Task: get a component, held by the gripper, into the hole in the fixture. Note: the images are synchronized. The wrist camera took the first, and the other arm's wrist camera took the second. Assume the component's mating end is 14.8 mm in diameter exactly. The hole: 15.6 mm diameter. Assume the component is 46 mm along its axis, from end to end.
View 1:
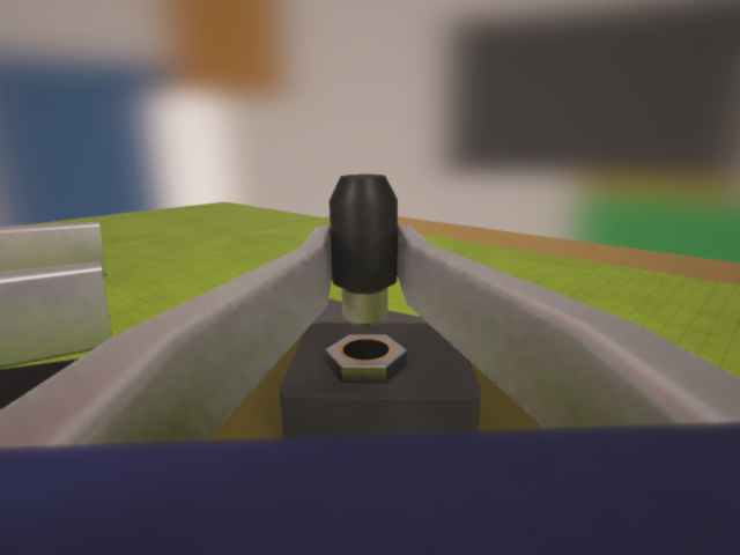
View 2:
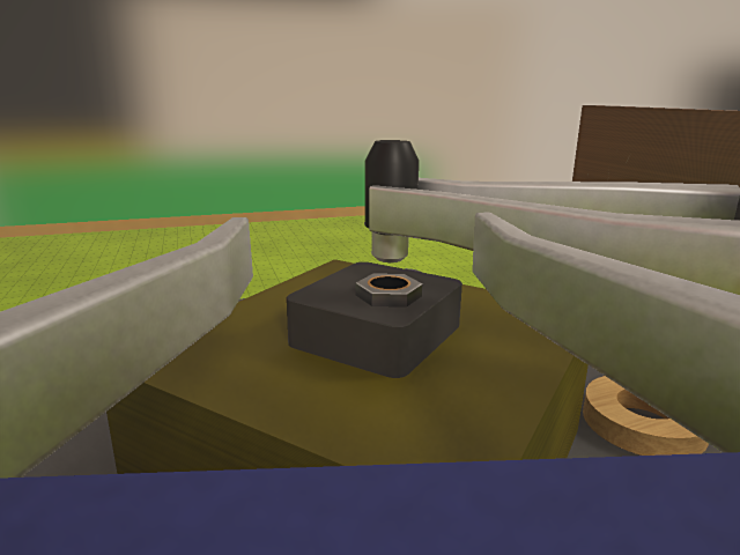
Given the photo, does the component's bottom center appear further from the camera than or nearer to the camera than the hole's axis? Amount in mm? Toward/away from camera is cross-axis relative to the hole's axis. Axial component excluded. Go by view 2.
0.0 mm
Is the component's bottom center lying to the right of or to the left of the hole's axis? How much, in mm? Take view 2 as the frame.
0.0 mm
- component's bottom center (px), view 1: [365, 320]
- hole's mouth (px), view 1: [365, 349]
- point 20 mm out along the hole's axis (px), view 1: [364, 292]
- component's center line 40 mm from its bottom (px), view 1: [363, 197]
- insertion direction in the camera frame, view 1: [0.01, 0.96, 0.30]
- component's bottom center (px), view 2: [389, 259]
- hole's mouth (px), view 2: [389, 282]
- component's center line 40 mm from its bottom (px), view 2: [392, 158]
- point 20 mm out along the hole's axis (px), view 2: [390, 235]
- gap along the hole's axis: 10.2 mm
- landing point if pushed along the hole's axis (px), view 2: [389, 282]
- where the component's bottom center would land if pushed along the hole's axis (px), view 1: [365, 349]
